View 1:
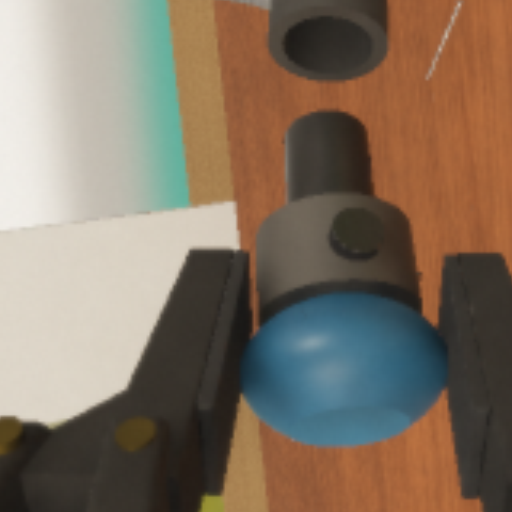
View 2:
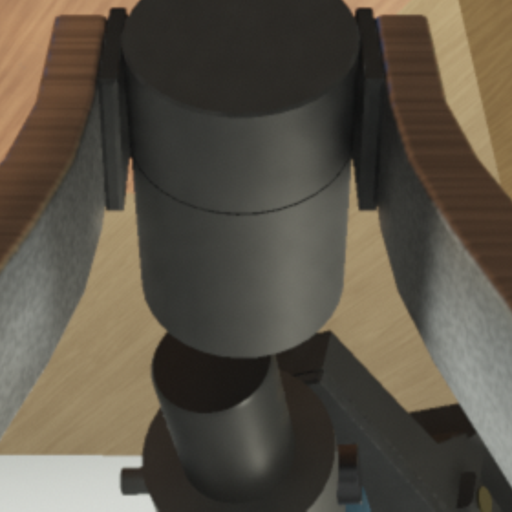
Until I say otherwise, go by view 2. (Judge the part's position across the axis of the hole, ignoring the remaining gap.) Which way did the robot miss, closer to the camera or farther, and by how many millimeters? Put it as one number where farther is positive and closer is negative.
+1.1 mm
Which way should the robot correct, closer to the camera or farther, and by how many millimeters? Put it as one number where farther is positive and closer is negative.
-1.1 mm
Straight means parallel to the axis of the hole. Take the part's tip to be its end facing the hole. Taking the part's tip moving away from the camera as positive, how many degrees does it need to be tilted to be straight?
3°
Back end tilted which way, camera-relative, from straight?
Away from the camera.
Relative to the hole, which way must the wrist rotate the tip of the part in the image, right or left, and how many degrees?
Right, 8 degrees
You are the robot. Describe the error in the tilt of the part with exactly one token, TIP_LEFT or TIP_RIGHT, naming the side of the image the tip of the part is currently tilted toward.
TIP_LEFT
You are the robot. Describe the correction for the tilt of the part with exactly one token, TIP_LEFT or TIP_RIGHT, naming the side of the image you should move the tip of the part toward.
TIP_RIGHT
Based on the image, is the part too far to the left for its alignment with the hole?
Yes
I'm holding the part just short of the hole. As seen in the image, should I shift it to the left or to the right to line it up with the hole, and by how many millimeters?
To the right, 4.1 mm
